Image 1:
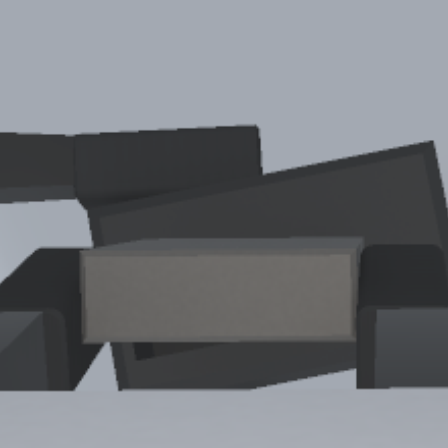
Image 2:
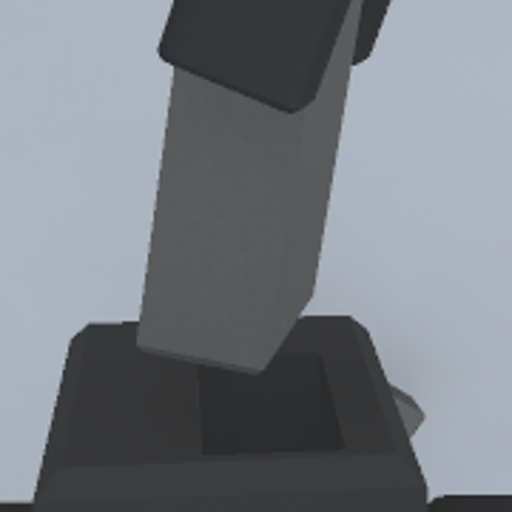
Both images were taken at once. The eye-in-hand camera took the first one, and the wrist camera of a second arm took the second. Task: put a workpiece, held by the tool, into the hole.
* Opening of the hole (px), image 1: [235, 301]
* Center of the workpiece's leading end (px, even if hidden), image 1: [256, 273]
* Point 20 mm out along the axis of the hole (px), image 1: [216, 284]
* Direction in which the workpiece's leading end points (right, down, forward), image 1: [0.00, -0.08, 1.00]
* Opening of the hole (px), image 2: [265, 399]
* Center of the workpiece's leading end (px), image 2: [231, 325]
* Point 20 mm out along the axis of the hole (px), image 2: [256, 167]
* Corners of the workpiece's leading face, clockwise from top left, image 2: [210, 282], [304, 301], [255, 374], [145, 352]
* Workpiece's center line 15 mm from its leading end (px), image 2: [257, 155]
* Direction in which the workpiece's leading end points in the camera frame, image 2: [-0.19, 0.92, 0.33]
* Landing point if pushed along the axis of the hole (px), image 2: [234, 387]
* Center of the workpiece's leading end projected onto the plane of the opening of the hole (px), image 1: [260, 279]
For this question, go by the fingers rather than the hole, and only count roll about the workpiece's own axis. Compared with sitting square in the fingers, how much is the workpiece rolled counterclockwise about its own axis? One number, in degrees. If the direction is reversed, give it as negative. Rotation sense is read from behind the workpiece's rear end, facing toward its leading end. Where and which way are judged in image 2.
0
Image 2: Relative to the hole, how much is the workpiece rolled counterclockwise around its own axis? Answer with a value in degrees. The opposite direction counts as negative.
-11
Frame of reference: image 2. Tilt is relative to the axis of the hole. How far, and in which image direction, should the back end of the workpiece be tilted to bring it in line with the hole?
11° to the left
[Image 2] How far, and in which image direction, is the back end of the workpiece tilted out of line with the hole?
11° to the right
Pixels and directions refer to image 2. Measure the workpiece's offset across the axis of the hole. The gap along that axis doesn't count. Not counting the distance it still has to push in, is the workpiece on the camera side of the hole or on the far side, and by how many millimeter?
On the far side, 4 mm.
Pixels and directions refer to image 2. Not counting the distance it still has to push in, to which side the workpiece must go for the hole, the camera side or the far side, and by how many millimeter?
To the camera side, 4 mm.
